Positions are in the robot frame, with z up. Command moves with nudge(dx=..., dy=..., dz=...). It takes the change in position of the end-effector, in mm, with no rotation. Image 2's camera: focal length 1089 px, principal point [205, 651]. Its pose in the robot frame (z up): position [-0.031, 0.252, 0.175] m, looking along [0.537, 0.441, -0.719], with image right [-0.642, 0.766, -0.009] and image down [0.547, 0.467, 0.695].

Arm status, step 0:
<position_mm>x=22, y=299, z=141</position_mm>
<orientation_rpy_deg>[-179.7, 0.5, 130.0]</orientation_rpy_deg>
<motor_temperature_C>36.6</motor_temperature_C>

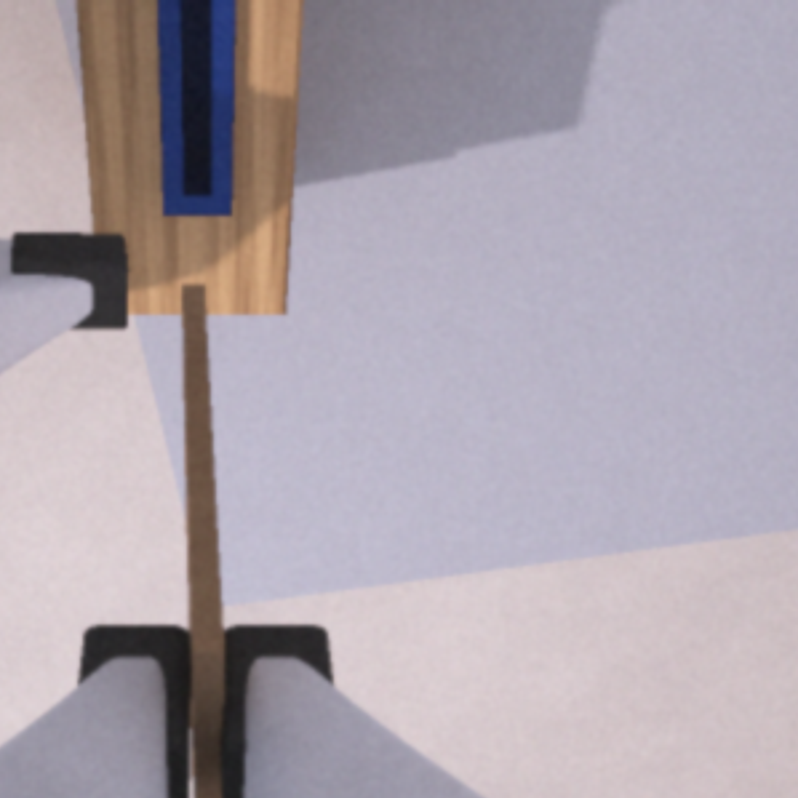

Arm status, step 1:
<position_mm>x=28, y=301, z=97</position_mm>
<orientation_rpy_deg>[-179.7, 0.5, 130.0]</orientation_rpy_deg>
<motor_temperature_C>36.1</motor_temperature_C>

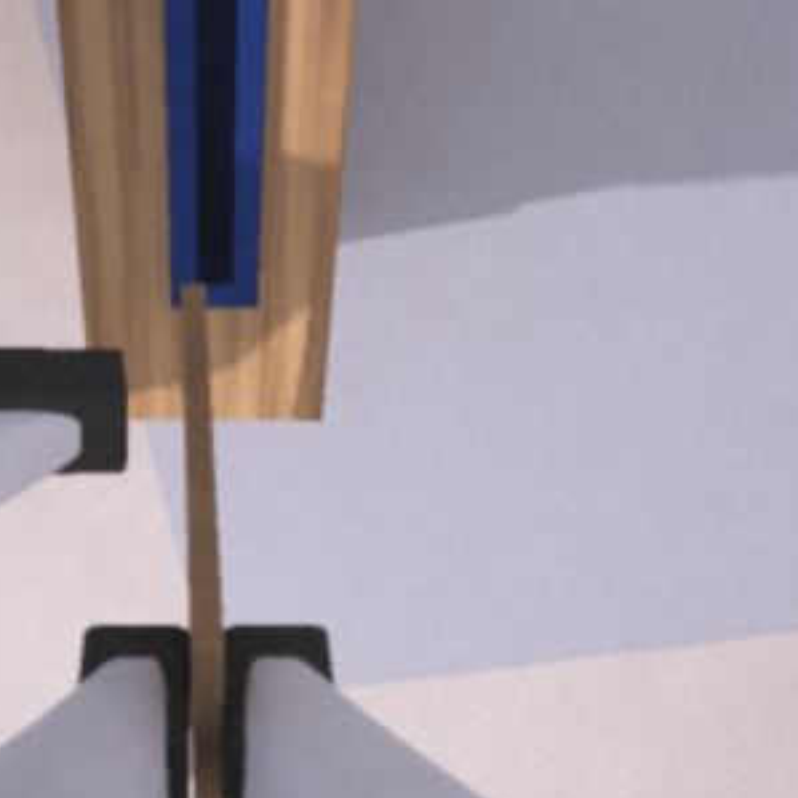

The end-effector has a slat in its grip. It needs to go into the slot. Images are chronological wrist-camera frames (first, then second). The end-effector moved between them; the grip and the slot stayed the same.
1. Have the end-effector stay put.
nudge(dx=0, dy=0, dz=0)

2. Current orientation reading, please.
[-179.7, 0.5, 130.0]

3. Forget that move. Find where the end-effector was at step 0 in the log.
x=22, y=299, z=141

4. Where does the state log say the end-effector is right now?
x=28, y=301, z=97
